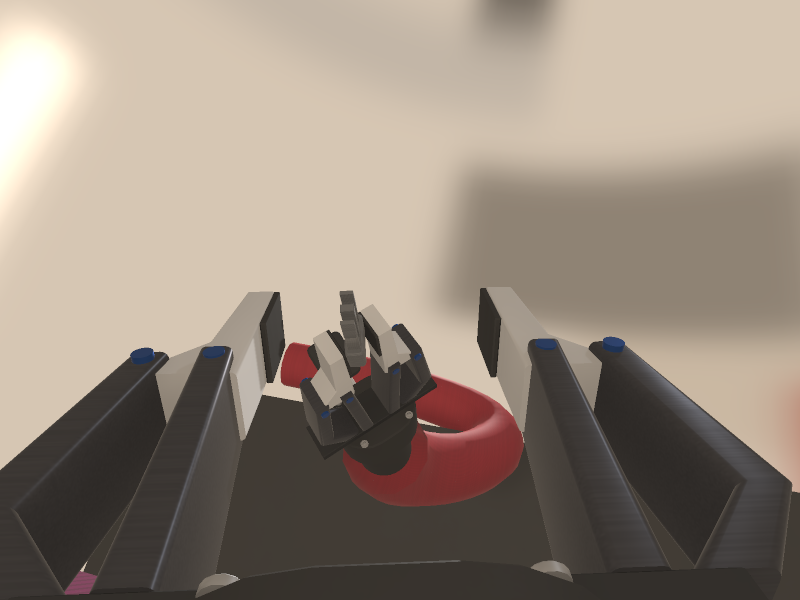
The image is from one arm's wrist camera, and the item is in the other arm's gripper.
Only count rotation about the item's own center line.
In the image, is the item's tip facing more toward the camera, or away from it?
Toward
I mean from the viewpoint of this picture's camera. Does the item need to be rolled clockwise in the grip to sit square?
No
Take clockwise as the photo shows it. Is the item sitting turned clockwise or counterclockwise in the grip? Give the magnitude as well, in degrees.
Clockwise, 29°
